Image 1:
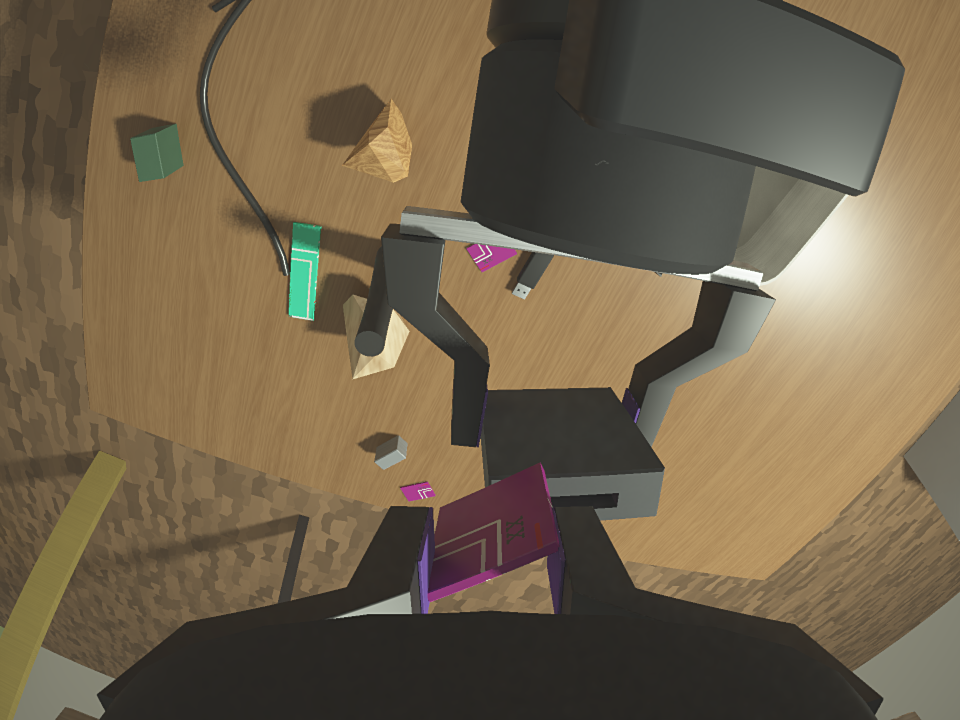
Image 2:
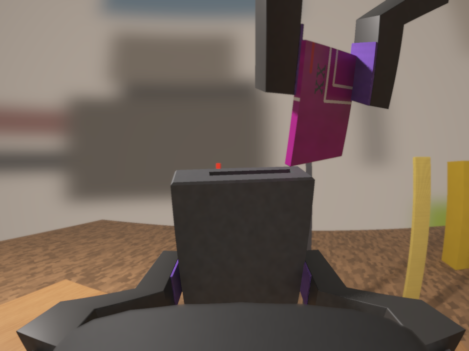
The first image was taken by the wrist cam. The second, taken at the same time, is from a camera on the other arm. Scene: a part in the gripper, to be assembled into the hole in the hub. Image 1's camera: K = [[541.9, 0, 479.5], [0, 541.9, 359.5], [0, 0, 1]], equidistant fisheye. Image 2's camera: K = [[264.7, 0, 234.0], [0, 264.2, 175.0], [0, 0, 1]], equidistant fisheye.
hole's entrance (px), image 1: (564, 503)
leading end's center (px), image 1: (491, 489)
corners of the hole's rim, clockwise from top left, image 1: (508, 498), (619, 492), (617, 507), (508, 513)
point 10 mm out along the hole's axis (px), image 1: (572, 528)
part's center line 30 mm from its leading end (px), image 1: (490, 567)
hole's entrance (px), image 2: (251, 172)
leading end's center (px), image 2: (316, 160)
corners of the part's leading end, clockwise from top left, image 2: (284, 164), (336, 154), (341, 156), (290, 167)
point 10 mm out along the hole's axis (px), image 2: (252, 140)
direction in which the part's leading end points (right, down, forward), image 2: [-0.07, 0.92, 0.39]
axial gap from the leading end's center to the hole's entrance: 5.4 mm
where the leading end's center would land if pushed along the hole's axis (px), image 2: (314, 177)
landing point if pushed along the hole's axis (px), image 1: (489, 476)
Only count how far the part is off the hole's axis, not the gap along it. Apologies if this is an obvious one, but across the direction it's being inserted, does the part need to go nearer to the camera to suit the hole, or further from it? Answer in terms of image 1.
further
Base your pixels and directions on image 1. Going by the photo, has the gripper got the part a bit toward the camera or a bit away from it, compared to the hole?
A bit toward the camera, 11.8 mm.
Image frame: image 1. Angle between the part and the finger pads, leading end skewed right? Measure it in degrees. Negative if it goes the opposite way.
0
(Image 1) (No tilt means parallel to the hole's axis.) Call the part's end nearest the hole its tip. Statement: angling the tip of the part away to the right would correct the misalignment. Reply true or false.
false
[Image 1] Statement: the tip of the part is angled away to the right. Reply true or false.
true
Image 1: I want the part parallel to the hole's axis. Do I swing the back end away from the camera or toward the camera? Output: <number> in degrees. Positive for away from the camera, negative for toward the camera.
8
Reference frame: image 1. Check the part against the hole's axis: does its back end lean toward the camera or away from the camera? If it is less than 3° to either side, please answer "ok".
toward
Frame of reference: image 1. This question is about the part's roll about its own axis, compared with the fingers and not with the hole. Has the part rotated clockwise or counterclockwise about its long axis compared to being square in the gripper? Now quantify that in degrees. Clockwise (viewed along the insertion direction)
counterclockwise, 27°
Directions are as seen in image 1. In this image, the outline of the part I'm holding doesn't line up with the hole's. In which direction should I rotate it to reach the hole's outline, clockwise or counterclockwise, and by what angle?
Clockwise, 27°.
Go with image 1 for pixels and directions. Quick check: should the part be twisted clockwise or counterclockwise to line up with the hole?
clockwise
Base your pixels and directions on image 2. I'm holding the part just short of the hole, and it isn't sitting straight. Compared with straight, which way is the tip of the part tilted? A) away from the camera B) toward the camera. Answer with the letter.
A
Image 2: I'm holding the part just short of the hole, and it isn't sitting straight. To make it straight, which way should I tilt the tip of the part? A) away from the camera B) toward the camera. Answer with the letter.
B
